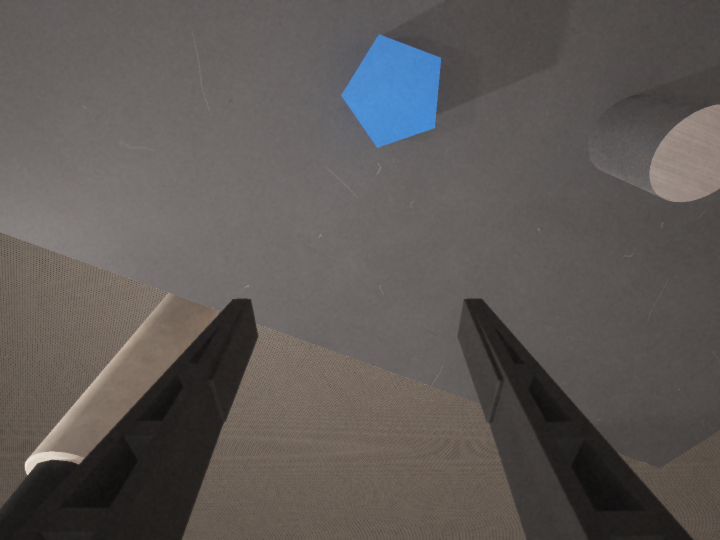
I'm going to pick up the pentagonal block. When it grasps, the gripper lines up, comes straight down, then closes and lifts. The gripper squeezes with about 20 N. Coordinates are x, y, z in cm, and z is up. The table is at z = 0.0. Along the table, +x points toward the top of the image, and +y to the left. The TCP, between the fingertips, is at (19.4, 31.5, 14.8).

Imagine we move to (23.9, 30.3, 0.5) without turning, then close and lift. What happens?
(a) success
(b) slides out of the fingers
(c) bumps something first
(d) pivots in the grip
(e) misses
a

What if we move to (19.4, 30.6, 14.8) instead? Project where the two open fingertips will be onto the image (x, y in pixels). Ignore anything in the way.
(283, 318) and (489, 318)

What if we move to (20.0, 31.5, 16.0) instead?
(239, 328) and (474, 328)

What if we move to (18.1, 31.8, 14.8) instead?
(252, 352) and (444, 352)

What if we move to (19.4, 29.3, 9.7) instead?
(341, 241) and (485, 241)
